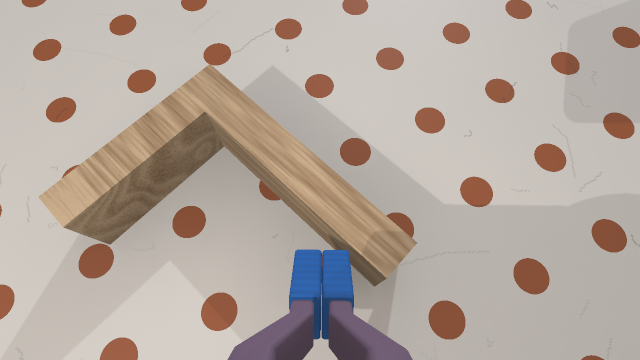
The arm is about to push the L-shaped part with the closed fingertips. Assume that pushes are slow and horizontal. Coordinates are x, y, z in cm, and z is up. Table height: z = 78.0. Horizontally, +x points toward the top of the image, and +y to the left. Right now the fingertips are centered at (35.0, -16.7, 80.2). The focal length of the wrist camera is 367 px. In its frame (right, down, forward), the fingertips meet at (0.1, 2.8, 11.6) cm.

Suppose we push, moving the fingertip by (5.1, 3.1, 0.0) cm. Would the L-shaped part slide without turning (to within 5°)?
No

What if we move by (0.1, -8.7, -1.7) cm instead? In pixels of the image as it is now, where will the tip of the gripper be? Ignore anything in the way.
(565, 272)
